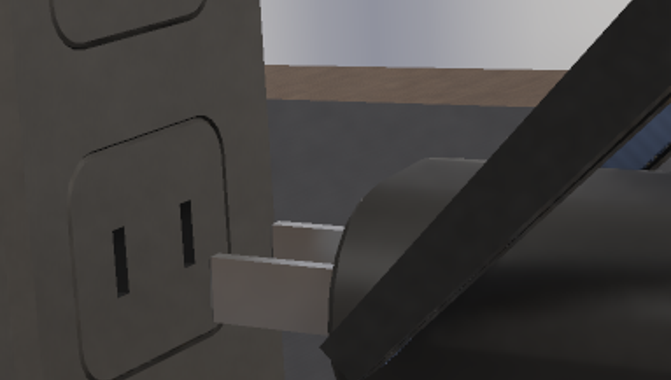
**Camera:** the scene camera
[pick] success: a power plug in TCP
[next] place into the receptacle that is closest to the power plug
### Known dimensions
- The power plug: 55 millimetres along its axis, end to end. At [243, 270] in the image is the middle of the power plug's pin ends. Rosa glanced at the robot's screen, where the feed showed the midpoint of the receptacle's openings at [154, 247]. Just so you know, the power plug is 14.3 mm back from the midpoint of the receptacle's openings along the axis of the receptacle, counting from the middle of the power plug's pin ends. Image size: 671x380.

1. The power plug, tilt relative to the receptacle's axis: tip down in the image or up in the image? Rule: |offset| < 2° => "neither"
neither
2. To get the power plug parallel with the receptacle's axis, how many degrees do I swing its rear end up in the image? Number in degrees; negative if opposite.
+1.3
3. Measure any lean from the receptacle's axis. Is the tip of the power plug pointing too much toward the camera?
Yes
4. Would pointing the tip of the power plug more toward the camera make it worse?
Yes
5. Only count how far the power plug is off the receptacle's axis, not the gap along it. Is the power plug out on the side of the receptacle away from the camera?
No
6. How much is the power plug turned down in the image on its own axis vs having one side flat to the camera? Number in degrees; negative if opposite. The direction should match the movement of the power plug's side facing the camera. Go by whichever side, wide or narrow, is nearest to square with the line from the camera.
+17.4
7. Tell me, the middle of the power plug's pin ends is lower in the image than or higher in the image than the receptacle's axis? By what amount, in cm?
Lower, 0.16 cm
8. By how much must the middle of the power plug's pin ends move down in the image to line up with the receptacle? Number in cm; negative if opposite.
-0.16
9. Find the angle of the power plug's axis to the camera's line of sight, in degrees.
63.7°
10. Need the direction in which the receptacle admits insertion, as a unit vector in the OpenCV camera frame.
[-0.78, -0.05, 0.63]
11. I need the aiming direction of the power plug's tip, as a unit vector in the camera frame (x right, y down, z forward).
[-0.81, -0.07, 0.58]
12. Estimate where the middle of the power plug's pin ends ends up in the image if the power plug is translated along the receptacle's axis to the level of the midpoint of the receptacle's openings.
[118, 260]
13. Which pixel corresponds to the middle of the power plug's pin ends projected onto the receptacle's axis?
[278, 256]
